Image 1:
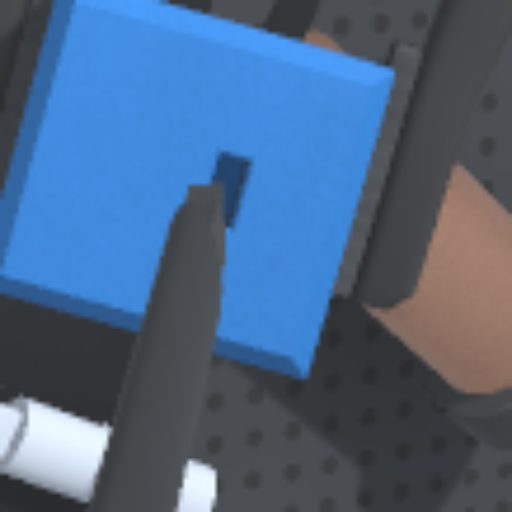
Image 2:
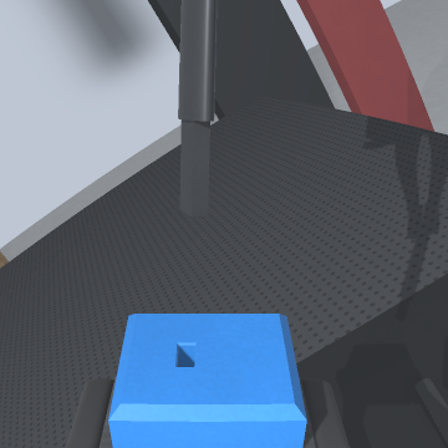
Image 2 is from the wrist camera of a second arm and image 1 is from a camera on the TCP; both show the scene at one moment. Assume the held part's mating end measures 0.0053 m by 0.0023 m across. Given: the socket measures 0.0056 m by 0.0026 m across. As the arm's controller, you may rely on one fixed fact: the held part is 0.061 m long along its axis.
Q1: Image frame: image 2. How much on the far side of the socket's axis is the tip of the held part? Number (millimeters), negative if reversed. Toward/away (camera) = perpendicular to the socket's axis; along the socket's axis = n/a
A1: +0.1

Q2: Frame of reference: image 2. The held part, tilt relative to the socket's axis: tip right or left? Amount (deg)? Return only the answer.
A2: 2 degrees left

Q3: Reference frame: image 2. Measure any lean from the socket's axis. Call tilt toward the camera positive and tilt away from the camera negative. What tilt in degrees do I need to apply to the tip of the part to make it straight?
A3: -12°

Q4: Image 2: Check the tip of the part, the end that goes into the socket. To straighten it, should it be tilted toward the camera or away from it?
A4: Away from it

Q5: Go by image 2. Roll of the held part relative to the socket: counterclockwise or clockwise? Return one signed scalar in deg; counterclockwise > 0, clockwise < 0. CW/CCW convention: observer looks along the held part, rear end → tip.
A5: +19

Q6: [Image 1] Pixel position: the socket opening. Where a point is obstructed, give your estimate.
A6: [224, 191]

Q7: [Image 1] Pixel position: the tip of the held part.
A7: [208, 219]

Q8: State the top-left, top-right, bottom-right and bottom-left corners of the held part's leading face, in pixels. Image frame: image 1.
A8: [189, 183], [222, 182], [226, 254], [194, 255]

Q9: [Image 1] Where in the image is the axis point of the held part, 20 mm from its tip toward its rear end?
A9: [183, 318]

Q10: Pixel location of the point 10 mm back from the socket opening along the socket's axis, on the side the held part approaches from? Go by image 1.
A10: [226, 203]

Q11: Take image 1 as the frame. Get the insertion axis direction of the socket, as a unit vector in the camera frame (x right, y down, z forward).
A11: [0.04, -0.16, 0.99]

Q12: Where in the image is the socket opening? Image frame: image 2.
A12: [186, 354]

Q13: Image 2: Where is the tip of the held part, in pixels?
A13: [193, 212]

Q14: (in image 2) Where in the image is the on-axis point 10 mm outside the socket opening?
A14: [185, 301]

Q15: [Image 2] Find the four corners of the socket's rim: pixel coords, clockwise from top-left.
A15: [178, 343], [195, 343], [194, 365], [177, 365]

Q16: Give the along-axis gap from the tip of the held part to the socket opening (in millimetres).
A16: 24.2

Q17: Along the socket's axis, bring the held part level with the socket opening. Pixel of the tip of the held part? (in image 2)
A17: [195, 354]

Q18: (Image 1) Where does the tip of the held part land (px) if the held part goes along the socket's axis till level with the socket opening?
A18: [208, 187]

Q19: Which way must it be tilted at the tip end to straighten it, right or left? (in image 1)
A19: left

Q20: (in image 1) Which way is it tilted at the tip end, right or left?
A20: right
